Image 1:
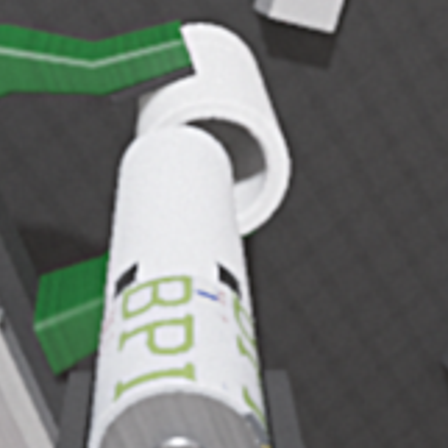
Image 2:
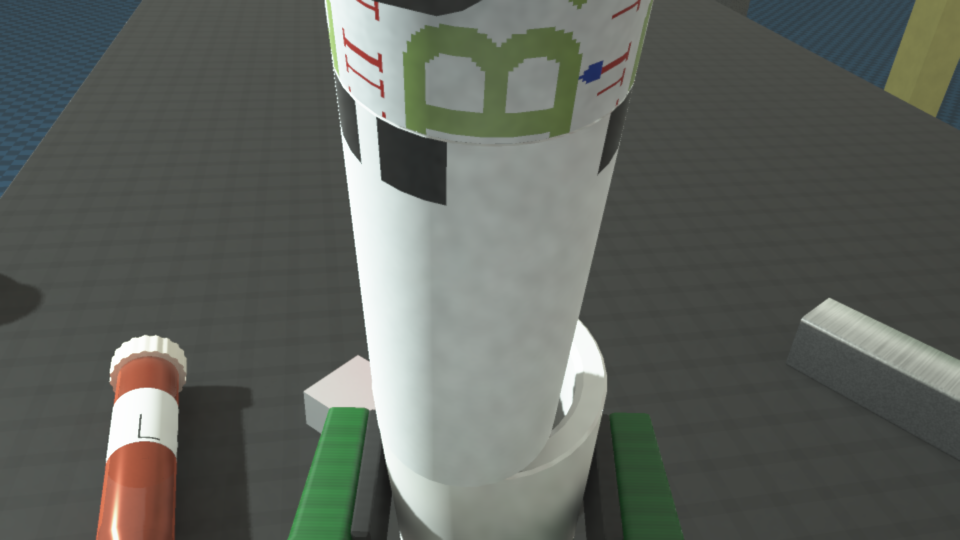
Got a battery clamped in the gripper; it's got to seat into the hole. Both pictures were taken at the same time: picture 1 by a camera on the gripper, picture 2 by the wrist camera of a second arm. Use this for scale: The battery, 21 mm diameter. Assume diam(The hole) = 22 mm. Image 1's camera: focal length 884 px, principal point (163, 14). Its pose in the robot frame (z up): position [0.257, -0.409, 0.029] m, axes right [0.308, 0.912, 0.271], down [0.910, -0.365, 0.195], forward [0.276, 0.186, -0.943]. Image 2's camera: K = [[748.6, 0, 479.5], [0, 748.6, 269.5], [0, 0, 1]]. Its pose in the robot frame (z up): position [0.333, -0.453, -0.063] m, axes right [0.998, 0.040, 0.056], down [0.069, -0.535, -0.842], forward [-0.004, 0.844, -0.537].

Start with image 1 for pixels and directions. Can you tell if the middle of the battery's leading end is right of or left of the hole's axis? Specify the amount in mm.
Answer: left, 7.0 mm
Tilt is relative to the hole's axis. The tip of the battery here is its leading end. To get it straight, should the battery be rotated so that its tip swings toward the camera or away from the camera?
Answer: Away from the camera
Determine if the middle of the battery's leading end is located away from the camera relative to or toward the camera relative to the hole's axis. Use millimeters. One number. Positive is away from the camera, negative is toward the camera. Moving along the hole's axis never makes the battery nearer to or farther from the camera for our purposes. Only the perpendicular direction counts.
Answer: -1.0
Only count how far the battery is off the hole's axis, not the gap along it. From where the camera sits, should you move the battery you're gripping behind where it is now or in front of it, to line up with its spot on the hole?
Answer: Behind
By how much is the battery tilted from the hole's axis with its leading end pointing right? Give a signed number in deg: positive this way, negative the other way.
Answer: 1
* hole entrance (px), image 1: (212, 172)
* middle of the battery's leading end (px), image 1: (175, 176)
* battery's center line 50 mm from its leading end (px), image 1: (177, 346)
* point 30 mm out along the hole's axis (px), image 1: (223, 250)
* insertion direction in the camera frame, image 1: [-0.01, -0.24, 0.97]
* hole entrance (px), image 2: (489, 370)
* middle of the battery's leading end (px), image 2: (466, 404)
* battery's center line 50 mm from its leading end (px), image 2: (486, 23)
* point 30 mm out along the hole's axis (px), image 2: (492, 192)
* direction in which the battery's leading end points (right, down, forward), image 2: [-0.04, 0.65, 0.76]
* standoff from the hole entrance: 2.4 mm
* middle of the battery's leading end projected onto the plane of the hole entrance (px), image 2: (466, 415)
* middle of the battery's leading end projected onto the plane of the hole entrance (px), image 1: (175, 170)
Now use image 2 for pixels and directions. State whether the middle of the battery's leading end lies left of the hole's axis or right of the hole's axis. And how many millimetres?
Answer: left, 2.9 mm
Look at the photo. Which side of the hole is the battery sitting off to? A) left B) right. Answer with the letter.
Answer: A
